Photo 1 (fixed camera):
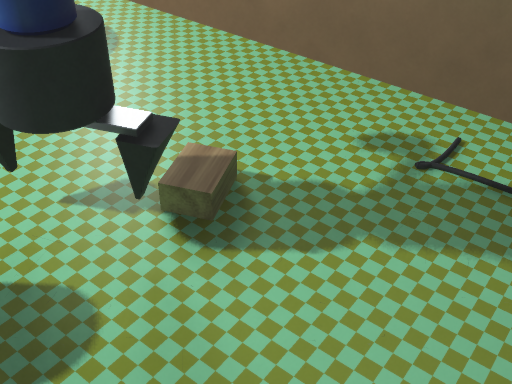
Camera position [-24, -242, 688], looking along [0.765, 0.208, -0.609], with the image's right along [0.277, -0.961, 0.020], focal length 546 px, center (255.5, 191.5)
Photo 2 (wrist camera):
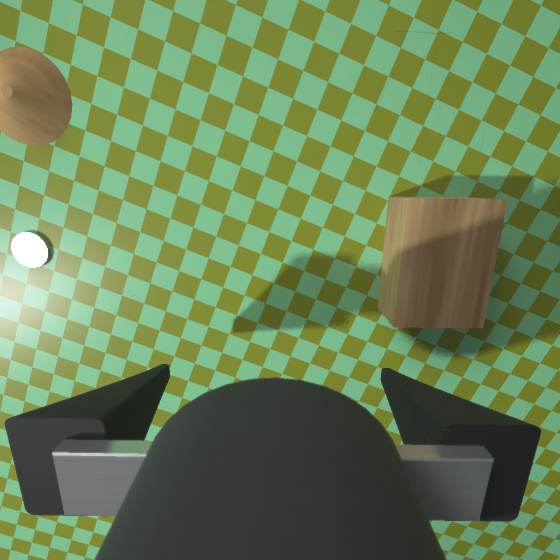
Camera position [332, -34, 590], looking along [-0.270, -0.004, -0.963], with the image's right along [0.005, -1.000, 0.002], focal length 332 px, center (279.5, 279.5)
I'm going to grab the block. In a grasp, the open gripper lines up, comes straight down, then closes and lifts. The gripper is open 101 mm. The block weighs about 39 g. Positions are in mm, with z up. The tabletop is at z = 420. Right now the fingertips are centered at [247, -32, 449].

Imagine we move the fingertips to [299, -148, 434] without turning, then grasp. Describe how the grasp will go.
A finger hits the block on the way in.

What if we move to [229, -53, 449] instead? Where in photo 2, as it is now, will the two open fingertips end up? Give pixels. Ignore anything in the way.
[215, 402] and [420, 405]

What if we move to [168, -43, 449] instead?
[202, 500] and [388, 502]
